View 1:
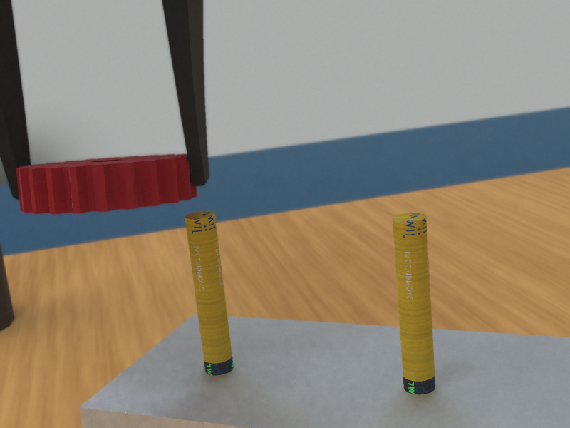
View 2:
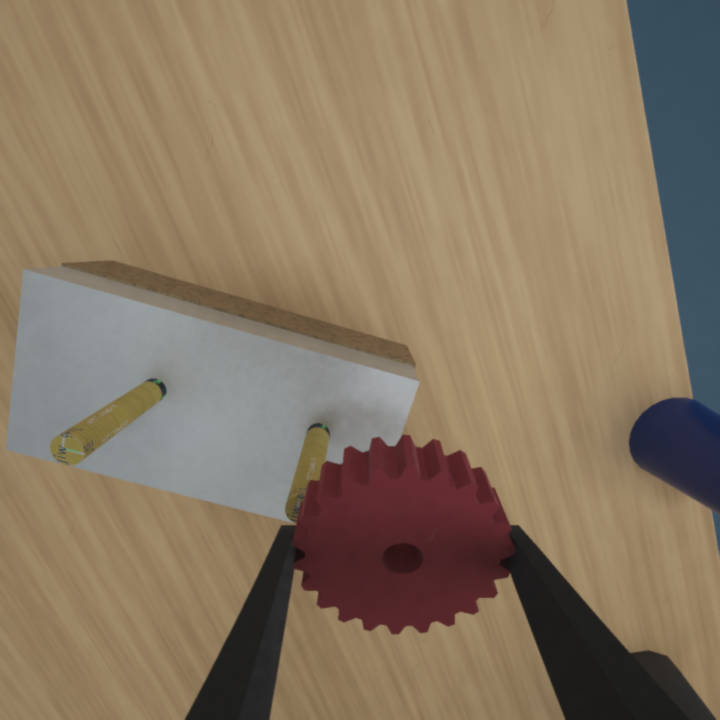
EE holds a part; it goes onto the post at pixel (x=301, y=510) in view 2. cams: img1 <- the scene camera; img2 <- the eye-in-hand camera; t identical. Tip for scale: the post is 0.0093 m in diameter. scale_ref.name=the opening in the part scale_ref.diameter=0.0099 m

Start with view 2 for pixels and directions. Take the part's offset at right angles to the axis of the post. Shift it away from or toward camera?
Away
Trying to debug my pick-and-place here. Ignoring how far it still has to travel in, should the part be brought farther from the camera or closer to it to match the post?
Farther
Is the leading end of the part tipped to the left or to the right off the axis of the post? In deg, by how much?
Right, 1 deg
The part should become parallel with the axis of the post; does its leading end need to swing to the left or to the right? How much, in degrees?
Left, 1 deg
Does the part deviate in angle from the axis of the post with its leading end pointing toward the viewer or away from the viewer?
Toward
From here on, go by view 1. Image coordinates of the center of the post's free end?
(199, 215)
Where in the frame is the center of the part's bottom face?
(110, 202)
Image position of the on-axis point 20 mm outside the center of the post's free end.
(191, 151)
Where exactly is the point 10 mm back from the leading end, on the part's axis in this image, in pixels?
(107, 170)
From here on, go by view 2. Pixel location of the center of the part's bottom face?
(398, 520)
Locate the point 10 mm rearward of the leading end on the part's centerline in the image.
(401, 549)
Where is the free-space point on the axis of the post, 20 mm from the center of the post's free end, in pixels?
(290, 559)
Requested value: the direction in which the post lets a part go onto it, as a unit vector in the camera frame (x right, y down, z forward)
[0.00, -0.25, 0.97]
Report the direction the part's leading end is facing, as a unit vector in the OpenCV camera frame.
[0.02, -0.38, 0.93]
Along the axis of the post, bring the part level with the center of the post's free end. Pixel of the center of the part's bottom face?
(397, 506)
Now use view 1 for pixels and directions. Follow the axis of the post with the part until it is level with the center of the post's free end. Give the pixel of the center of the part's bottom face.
(113, 222)
